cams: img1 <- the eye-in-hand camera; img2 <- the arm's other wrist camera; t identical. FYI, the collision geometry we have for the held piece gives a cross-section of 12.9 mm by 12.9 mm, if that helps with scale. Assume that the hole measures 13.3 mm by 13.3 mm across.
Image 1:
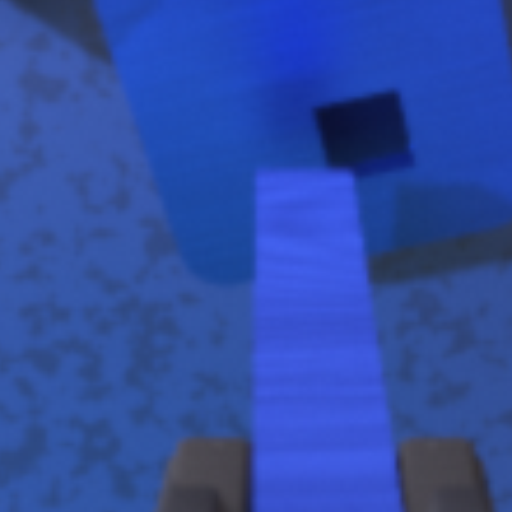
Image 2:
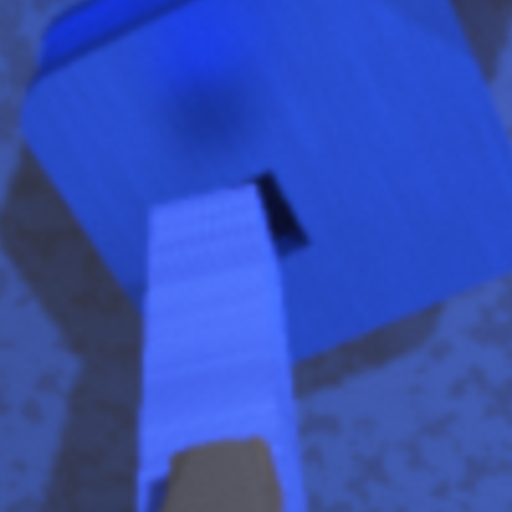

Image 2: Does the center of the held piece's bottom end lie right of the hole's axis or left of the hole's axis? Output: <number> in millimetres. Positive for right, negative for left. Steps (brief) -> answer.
Leading end at (216, 238), hole at (248, 227)
Gap along the axis ≈ 18.9 mm
Pushed straight in, it lands at (212, 171)
Its miss has a component of 31.8 px left
Scale that way ≈ 7.29 px/mm
Offset = 31.8 / 7.29 = 4.4 mm
Answer: -4.4
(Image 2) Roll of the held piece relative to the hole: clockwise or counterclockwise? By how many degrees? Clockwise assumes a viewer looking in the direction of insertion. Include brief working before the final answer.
Across its leading end, its midline runs from (169, 249) to (263, 227)
Matched to the hole, that would run from (173, 257) to (259, 218)
So it's rolled about 13° clockwise
Answer: clockwise, 13°
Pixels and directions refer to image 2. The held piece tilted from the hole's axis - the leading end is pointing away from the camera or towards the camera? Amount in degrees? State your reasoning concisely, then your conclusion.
If it were straight, the held piece would be seen about 29° from end-on
It's seen about 29° from end-on
Its rear end leans 29 - 29 = 0°
Answer: 0°
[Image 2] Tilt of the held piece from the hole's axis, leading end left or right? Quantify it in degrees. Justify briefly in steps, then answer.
Leading end at (216, 238)
30 mm back along its center line: (221, 379)
If it were straight, that would be at (223, 378)
The difference has a component of 1.7 px left
At about 9.63 px/mm, that's 1.7 / 9.63 = 0.2 mm
Its rear end leans asin(0.2 / 30) = 0° that way
Answer: 0°
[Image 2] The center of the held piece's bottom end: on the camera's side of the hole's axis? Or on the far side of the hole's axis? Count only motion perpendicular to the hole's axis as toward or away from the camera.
camera's side
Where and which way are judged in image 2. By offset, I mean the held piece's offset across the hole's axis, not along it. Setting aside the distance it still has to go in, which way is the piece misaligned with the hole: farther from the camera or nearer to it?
Nearer
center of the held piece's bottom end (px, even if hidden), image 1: (304, 210)
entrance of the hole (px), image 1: (364, 137)
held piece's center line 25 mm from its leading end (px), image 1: (310, 305)
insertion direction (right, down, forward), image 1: [-0.04, -0.60, 0.80]
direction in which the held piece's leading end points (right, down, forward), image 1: [-0.05, -0.61, 0.79]
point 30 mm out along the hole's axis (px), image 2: (260, 346)
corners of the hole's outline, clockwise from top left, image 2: (184, 209), (270, 169), (312, 244), (227, 282)
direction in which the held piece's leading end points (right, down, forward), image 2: [-0.04, -0.66, 0.75]
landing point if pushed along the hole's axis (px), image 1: (300, 154)
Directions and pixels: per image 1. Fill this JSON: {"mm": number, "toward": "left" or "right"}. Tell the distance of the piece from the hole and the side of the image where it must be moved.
{"mm": 9.9, "toward": "right"}
